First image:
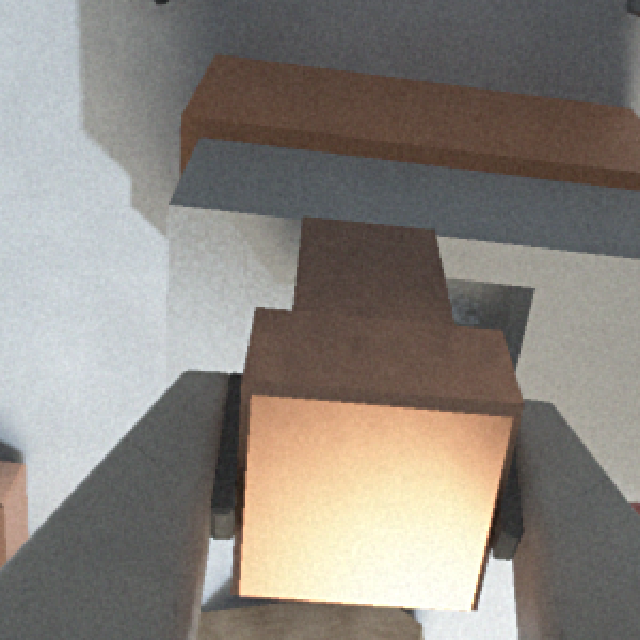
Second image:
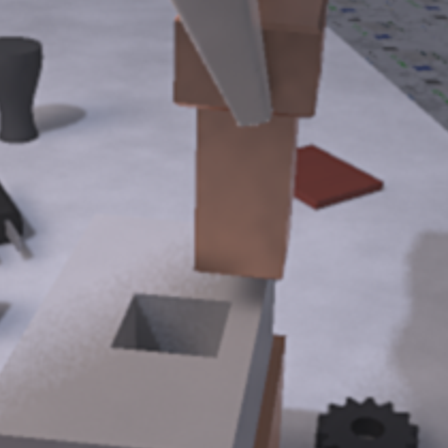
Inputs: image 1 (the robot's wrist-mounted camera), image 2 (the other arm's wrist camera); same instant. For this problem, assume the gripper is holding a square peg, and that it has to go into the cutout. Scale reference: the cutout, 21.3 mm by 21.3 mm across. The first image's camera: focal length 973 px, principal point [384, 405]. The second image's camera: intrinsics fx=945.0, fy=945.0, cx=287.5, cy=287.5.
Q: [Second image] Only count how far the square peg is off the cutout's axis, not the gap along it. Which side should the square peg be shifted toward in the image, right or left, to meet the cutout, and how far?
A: Left, 14.5 mm
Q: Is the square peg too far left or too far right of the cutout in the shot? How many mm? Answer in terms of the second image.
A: Right, 14.5 mm
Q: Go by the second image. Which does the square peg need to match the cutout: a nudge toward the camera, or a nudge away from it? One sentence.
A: It needs a nudge toward the camera.
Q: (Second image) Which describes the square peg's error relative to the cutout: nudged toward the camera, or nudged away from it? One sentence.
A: It's nudged away from the camera.
